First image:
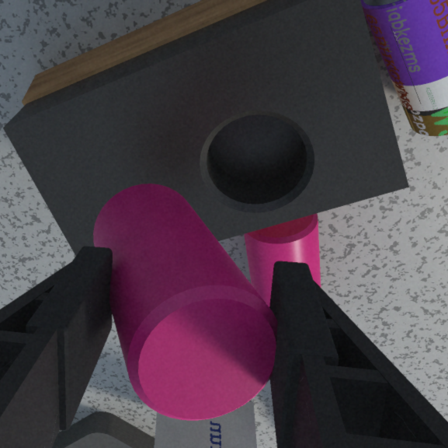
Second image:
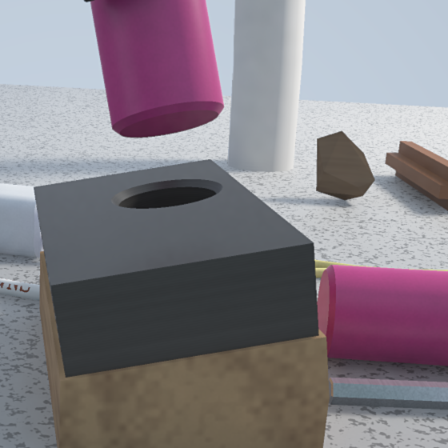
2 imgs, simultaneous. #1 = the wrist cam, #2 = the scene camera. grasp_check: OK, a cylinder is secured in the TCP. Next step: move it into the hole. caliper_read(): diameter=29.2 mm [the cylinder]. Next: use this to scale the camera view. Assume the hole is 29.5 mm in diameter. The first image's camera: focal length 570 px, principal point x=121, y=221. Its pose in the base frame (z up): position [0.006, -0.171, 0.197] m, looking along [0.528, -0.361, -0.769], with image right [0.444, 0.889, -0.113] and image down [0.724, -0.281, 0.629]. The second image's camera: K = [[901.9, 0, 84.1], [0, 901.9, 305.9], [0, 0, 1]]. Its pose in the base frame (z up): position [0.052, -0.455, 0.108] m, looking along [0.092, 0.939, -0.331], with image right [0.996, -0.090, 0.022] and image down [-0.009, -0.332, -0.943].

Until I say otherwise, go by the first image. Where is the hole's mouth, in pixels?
x=255, y=164
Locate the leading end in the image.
x=144, y=231
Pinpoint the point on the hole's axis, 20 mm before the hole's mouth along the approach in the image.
x=257, y=195
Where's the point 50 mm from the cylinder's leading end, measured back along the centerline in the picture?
x=191, y=326
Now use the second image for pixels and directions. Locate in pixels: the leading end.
x=168, y=124
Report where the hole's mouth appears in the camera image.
x=166, y=193
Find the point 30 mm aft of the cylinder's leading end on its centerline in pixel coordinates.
x=149, y=10
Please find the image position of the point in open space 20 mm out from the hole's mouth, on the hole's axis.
x=159, y=126
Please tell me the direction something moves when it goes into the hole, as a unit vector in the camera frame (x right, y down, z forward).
[0.14, 0.93, 0.34]
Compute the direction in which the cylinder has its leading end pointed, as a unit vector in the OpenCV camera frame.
[0.17, 0.99, -0.02]
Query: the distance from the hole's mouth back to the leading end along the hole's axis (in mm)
25 mm
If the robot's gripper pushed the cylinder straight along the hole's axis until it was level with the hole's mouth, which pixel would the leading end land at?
x=179, y=220
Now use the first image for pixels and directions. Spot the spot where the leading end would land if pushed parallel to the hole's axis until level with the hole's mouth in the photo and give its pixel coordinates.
x=156, y=189
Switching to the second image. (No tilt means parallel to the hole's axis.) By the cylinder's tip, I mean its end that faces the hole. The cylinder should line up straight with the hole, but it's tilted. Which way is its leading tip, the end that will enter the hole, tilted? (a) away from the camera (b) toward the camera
b
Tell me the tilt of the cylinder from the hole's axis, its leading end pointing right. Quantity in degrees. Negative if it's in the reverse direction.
4
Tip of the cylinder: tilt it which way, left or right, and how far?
4° to the left
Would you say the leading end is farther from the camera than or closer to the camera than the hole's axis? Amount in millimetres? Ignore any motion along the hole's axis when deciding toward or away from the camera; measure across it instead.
closer, 32 mm
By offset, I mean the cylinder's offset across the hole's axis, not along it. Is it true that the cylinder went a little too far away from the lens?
No
